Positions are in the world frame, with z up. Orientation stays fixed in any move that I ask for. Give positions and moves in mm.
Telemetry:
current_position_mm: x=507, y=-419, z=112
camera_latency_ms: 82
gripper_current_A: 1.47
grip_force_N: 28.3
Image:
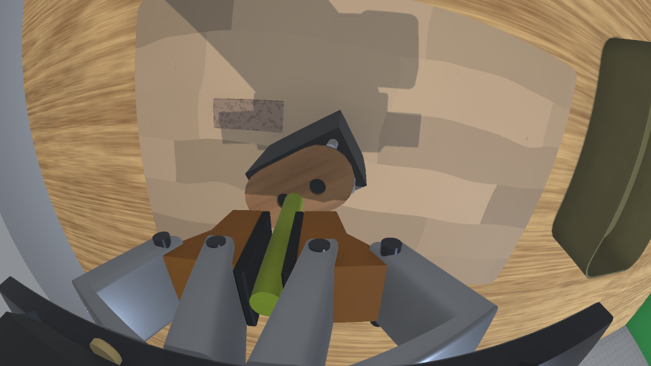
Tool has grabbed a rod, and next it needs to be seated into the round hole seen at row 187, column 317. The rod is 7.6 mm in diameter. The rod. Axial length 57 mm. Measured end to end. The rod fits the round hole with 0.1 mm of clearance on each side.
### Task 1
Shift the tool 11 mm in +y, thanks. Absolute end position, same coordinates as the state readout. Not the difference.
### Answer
x=507, y=-408, z=112
